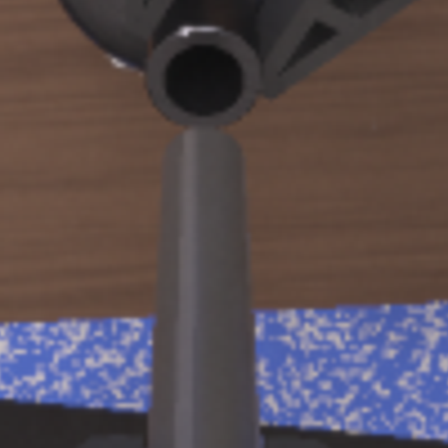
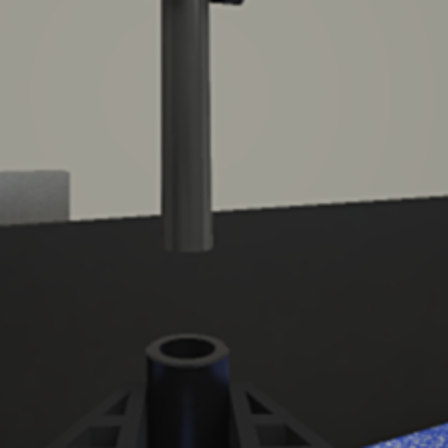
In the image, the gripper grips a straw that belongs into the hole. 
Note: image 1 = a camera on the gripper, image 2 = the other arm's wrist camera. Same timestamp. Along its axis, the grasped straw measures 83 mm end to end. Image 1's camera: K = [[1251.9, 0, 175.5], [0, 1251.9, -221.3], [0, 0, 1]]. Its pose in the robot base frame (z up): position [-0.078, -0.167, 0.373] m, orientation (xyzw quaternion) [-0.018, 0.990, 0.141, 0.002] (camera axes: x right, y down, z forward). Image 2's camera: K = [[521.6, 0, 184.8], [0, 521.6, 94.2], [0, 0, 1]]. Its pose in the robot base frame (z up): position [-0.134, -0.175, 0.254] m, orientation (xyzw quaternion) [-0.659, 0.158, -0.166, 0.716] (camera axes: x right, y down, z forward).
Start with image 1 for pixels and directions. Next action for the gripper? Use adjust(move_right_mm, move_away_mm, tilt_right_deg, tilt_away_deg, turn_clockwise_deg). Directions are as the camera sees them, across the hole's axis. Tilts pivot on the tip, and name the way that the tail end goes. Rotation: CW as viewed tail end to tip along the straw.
adjust(0.0, 0.0, 0, 0, 0)
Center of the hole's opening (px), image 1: [203, 80]
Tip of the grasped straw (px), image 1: [203, 163]
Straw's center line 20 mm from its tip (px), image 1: [204, 266]
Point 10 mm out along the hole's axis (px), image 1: [203, 118]
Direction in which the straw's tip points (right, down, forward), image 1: [0.02, -0.30, 0.95]
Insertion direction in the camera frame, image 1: [0.02, -0.30, 0.95]
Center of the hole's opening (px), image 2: [187, 347]
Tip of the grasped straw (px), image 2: [186, 247]
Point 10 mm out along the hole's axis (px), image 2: [187, 298]
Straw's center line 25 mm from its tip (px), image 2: [185, 129]
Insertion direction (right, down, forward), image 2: [0.01, 0.99, -0.11]
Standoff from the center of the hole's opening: 2.04 cm
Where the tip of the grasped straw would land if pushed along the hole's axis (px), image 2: [187, 347]
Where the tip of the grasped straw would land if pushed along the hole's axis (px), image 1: [203, 80]
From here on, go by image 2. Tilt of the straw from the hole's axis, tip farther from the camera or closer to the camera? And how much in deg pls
0°
